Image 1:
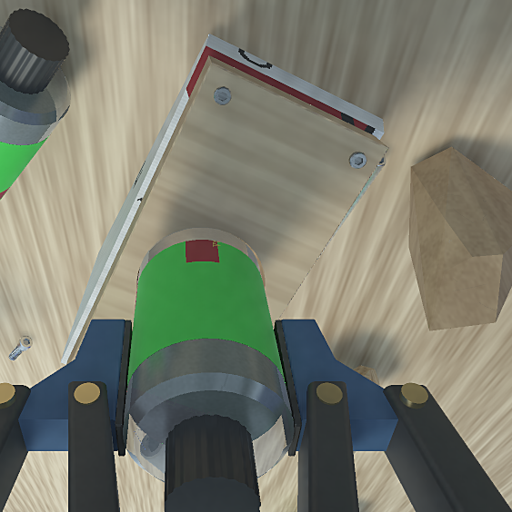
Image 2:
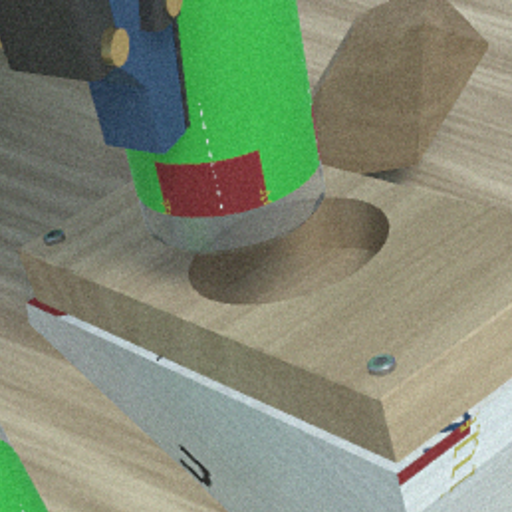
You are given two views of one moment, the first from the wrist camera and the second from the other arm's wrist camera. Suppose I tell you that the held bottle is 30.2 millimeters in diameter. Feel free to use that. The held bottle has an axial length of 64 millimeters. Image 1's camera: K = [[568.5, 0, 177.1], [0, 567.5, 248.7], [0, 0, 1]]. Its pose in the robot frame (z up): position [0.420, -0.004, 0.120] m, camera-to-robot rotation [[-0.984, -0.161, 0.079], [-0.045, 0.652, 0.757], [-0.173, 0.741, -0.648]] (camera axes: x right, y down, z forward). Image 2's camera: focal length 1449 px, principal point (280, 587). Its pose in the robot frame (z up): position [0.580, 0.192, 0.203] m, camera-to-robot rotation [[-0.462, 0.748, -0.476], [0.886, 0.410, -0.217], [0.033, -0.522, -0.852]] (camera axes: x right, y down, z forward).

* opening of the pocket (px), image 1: (200, 286)
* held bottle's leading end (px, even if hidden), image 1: (199, 275)
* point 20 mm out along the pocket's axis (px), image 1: (203, 328)
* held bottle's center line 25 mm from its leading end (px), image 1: (202, 341)
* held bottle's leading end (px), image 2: (236, 213)
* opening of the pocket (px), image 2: (287, 248)
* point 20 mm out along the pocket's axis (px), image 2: (256, 135)
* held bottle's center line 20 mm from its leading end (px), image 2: (212, 97)
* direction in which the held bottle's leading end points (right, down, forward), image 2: [0.16, 0.73, 0.67]
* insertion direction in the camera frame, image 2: [0.25, 0.74, 0.62]
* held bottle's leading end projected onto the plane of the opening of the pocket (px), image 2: (247, 251)
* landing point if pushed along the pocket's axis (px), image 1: (198, 262)
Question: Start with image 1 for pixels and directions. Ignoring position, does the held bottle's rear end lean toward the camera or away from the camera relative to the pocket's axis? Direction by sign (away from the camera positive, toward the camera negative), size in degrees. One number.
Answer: 5
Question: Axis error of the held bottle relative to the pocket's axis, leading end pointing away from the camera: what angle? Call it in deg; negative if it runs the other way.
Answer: -5
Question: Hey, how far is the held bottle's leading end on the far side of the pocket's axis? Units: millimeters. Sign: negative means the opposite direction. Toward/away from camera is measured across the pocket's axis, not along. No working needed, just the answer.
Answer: -7
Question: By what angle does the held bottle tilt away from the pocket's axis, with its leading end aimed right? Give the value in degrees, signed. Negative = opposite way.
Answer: 0
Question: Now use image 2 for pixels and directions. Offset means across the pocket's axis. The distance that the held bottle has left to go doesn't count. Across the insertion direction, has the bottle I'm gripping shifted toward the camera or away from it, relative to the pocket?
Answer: It has shifted away from the camera.
